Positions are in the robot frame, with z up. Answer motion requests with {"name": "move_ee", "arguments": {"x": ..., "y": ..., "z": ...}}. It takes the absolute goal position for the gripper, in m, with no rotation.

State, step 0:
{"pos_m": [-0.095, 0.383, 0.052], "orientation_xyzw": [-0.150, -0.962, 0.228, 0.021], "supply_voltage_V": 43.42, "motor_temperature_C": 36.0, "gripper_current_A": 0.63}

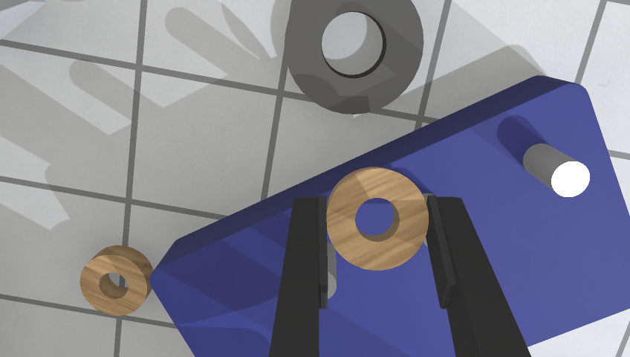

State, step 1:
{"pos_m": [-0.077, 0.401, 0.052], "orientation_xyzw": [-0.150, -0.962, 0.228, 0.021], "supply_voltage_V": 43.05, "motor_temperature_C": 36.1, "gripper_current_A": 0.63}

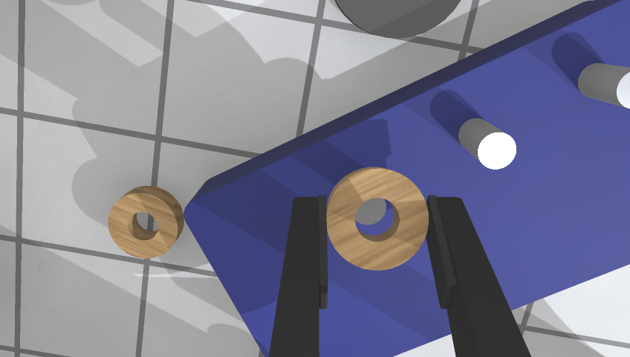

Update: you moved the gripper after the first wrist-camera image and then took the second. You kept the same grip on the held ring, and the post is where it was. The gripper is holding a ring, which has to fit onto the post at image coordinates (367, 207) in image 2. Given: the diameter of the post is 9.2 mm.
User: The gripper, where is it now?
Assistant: [-0.077, 0.401, 0.052]
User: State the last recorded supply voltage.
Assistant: 43.05 V
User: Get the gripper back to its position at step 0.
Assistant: {"name": "move_ee", "arguments": {"x": -0.095, "y": 0.383, "z": 0.052}}
